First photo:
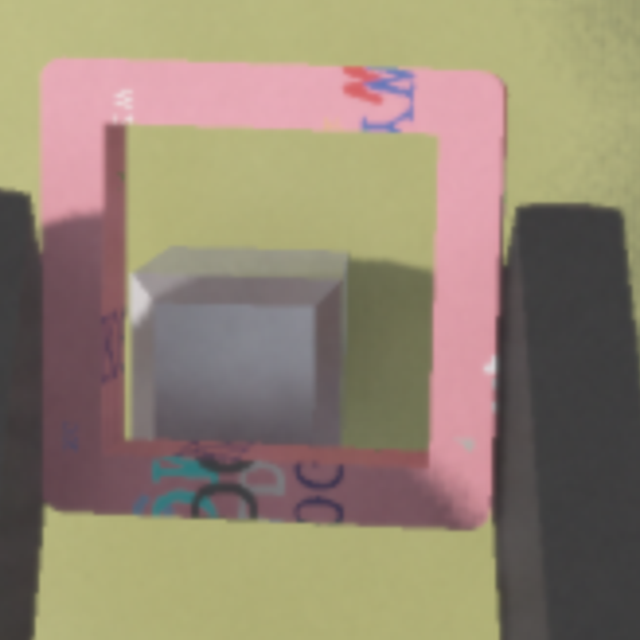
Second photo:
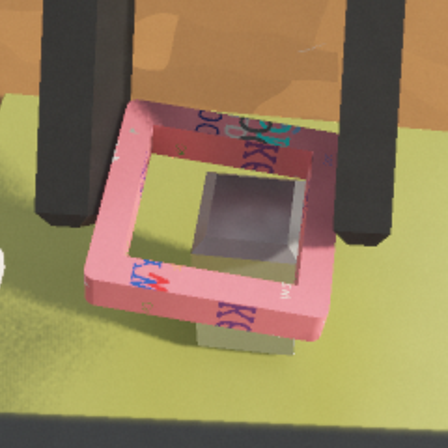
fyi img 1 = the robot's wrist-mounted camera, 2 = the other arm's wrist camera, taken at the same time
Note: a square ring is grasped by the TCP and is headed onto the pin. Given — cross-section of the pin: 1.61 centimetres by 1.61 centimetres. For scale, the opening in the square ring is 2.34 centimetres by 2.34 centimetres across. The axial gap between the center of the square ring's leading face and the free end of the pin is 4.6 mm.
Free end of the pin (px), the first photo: [234, 383]
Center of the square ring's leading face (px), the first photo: [283, 287]
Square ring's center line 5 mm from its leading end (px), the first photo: [271, 294]
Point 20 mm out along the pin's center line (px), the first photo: [210, 429]
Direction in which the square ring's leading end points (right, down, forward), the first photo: [0.05, -0.13, 0.99]
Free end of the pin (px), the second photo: [251, 208]
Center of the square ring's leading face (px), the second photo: [217, 228]
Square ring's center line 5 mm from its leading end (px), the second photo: [221, 207]
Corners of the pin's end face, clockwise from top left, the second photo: [217, 173], [295, 181], [287, 244], [205, 236]
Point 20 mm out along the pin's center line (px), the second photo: [251, 116]
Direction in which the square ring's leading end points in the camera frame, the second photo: [-0.10, 0.59, 0.80]
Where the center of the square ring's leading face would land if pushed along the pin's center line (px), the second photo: [218, 248]
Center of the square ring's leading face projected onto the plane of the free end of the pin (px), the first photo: [286, 281]
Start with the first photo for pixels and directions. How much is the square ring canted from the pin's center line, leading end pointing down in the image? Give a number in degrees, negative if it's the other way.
0
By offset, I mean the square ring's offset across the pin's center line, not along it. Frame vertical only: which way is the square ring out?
Toward the top
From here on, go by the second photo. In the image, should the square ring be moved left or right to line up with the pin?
Right
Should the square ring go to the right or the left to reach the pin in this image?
The right
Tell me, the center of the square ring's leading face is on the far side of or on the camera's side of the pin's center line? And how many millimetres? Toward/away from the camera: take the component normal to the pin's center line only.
Camera's side, 7.3 mm
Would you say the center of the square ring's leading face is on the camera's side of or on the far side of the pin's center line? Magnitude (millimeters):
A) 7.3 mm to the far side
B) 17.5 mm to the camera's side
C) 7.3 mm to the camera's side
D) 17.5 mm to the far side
C
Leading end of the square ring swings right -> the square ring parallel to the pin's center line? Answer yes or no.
Yes
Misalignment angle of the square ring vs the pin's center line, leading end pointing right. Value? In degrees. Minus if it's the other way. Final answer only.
-7
